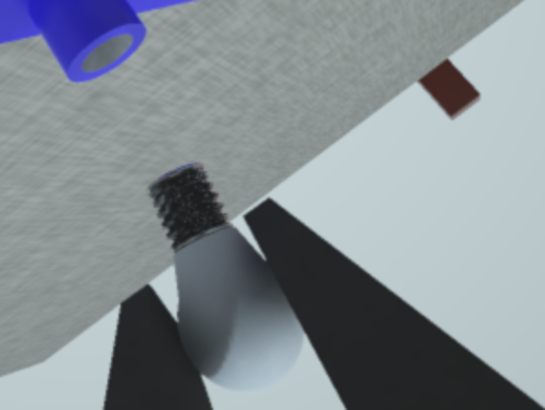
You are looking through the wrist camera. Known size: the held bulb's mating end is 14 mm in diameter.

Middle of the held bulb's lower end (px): (174, 176)
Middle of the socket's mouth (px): (107, 53)
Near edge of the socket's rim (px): (101, 43)
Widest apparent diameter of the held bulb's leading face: 63 px
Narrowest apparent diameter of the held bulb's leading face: 13 px
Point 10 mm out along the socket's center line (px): (129, 87)

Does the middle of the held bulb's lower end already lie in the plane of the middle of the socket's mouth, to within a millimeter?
No
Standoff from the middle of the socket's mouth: 34 mm
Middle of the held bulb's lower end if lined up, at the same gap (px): (187, 175)
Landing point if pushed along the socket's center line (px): (93, 51)
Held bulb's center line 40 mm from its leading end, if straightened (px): (295, 363)

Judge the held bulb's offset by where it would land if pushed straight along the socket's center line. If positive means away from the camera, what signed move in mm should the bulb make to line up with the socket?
+6 mm

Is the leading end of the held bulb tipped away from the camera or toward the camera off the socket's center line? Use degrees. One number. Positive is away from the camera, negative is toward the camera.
-1

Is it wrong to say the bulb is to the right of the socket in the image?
Yes

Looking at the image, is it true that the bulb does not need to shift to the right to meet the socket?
No
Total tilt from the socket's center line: 9°
